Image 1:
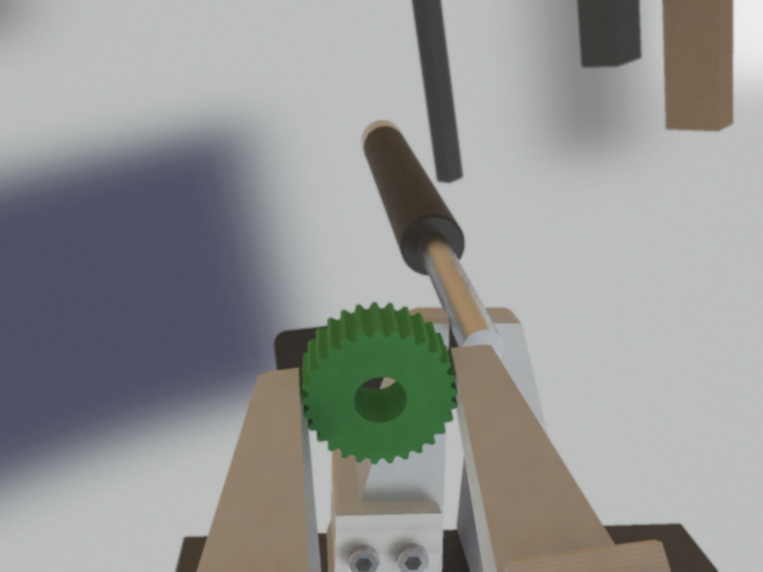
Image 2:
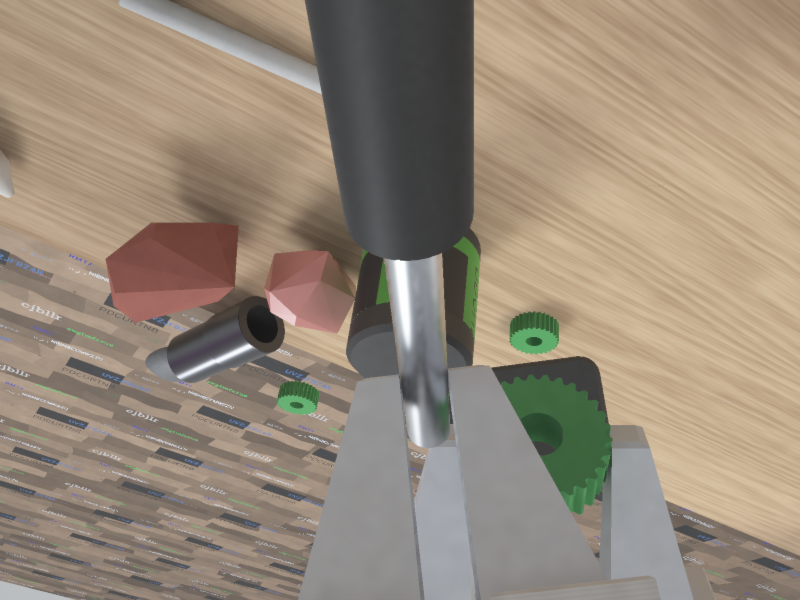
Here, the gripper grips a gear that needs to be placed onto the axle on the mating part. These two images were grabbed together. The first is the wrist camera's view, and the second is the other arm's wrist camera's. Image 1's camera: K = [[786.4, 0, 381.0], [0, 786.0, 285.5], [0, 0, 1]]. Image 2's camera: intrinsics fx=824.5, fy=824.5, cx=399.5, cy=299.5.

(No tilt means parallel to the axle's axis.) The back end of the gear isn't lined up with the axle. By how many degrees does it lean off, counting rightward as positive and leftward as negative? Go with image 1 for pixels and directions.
-2°
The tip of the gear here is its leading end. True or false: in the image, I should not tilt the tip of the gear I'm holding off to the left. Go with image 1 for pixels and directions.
False
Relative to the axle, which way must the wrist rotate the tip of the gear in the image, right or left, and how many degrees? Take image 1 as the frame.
Left, 2 degrees
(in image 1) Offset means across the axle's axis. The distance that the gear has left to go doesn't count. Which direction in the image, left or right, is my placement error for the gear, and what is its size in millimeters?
Left, 15.5 mm
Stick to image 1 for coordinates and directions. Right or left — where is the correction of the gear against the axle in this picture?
Right
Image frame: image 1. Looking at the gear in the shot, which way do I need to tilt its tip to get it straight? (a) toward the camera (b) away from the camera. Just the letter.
b
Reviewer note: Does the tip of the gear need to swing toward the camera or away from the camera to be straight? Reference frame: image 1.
The tip needs to swing 2° away from the camera.
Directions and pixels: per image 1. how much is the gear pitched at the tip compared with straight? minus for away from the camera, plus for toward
+2°
